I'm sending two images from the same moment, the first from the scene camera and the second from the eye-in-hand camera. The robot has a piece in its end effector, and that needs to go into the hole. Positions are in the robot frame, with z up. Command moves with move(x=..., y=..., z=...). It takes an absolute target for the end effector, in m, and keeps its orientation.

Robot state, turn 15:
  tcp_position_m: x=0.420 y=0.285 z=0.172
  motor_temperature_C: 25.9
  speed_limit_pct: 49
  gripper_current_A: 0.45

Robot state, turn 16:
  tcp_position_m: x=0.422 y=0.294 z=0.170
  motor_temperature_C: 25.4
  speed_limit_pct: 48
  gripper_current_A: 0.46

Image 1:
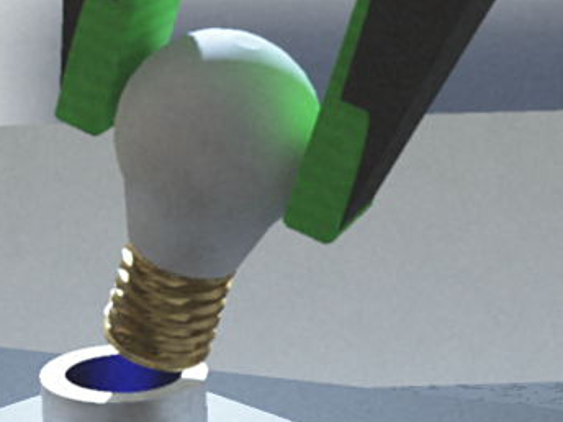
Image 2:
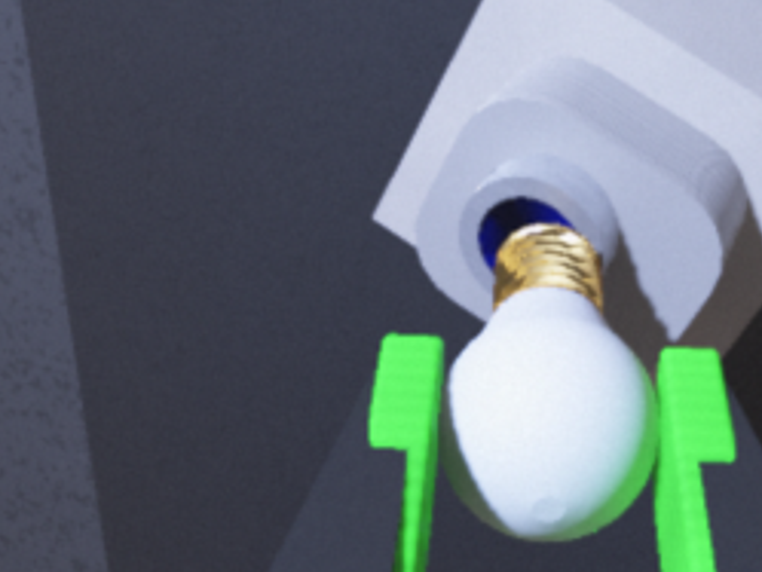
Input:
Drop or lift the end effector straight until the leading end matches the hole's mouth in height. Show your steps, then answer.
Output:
Now at x=0.422 y=0.294 z=0.170
Move by x=0.000 y=0.000 z=-0.004
x: 0.422 + 0.000 = 0.422
y: 0.294 + 0.000 = 0.294
z: 0.170 - 0.004 = 0.166
So: move(x=0.422, y=0.294, z=0.166)

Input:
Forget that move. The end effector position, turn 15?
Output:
x=0.420 y=0.285 z=0.172

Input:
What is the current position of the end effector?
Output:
x=0.422 y=0.294 z=0.170
